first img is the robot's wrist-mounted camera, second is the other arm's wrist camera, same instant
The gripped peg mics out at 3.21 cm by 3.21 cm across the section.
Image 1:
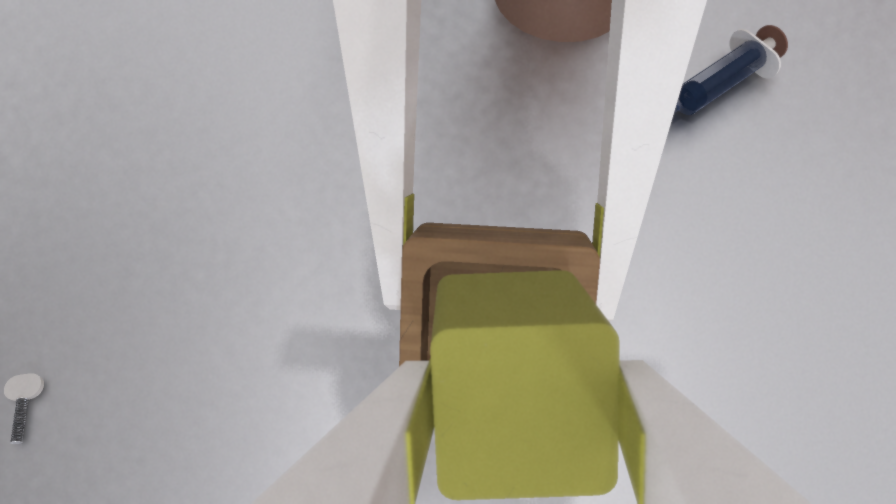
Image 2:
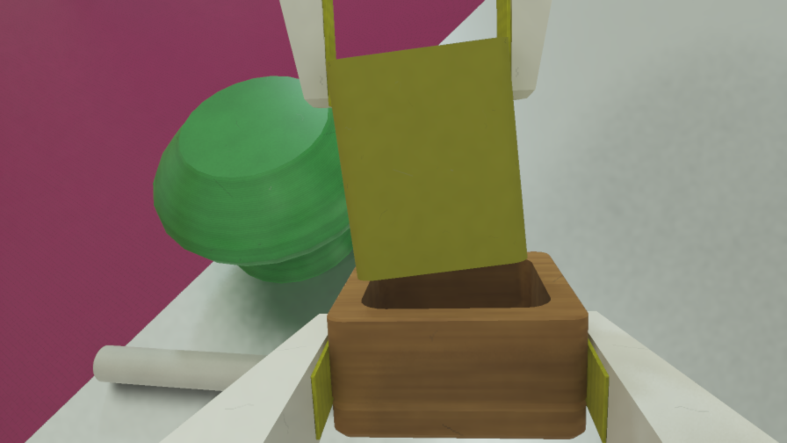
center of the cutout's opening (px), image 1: (495, 337)
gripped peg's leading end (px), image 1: (508, 339)
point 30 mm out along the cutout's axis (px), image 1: (490, 386)
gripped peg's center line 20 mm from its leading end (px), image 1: (516, 372)
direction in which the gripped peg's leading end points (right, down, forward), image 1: [0.01, -0.21, 0.98]
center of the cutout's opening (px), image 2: (454, 279)
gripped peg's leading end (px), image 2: (437, 250)
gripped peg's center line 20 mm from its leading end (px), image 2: (426, 155)
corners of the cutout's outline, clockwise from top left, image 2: (379, 259), (528, 256), (555, 307), (356, 309)
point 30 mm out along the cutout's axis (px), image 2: (450, 138)
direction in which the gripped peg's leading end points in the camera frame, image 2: [0.13, 0.97, 0.20]
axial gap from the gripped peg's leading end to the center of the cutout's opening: 7 mm
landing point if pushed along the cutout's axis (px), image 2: (438, 282)
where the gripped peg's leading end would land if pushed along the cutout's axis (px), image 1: (508, 330)
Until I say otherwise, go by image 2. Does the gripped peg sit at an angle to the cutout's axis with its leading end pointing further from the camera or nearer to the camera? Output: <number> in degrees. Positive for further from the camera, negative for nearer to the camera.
0
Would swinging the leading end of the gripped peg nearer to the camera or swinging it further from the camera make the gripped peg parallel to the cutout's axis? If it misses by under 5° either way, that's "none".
none
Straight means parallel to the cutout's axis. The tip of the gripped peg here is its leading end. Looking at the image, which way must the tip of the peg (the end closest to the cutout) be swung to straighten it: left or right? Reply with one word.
left
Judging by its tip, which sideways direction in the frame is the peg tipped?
Right
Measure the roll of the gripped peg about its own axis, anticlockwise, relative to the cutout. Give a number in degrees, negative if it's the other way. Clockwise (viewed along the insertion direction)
+5
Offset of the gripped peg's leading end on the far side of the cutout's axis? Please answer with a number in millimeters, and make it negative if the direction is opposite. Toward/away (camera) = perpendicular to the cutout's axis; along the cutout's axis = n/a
-2
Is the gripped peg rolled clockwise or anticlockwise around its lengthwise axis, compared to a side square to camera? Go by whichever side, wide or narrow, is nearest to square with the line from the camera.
anticlockwise
